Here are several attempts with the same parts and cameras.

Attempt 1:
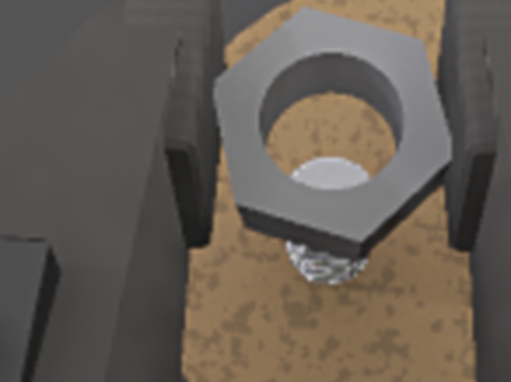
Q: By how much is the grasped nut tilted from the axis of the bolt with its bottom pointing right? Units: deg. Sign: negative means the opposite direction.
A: 0
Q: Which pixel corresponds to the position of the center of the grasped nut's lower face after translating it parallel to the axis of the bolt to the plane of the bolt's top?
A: [330, 203]

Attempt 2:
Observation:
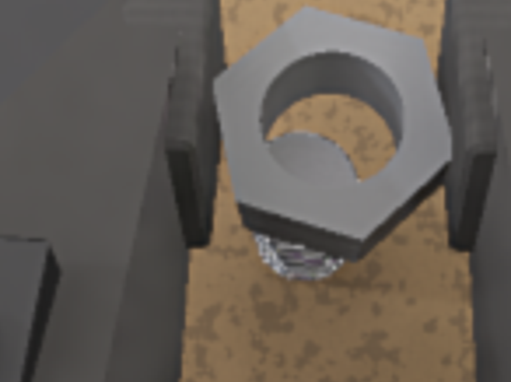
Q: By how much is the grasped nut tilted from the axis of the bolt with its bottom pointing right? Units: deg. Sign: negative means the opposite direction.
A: -1
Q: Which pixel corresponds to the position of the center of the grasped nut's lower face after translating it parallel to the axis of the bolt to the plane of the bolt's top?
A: [330, 163]

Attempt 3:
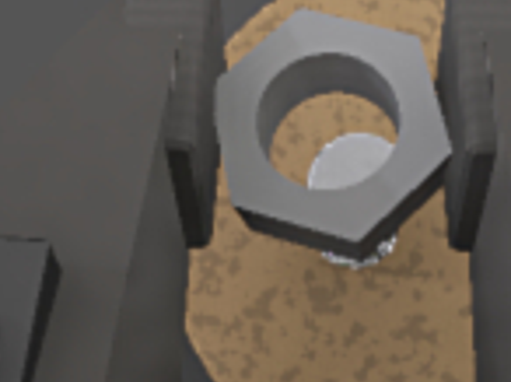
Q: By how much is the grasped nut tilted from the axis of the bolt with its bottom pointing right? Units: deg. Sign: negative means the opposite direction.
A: 4
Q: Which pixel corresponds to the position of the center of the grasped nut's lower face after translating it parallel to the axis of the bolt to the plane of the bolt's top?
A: [334, 192]

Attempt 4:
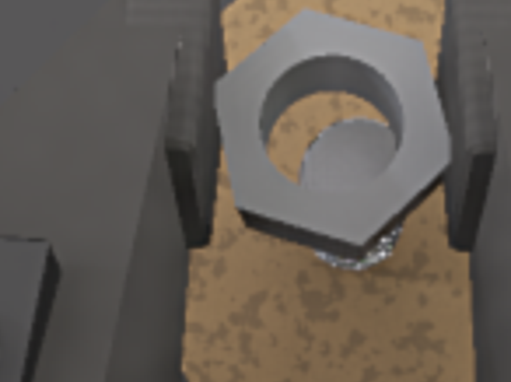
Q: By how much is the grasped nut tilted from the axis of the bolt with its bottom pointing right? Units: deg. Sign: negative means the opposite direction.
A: 0
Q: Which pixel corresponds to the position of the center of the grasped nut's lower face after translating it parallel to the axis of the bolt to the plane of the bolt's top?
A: [331, 158]

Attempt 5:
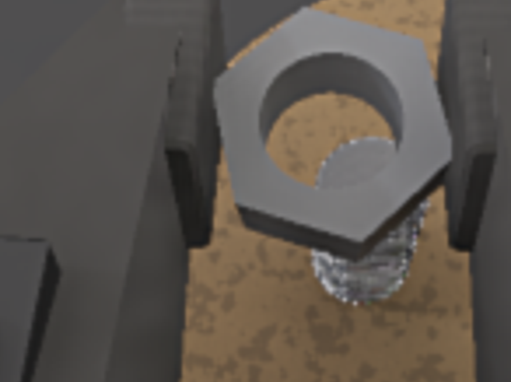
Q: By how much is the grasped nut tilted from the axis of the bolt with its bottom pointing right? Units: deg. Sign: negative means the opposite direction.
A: 0
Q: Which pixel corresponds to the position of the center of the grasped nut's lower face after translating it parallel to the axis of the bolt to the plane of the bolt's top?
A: [330, 174]

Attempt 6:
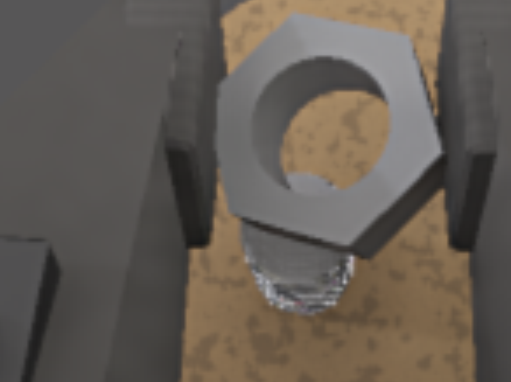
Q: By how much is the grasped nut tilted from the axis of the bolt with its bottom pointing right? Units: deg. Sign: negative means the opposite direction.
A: 13
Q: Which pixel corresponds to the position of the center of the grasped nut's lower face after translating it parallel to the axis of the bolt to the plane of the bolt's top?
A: [343, 164]
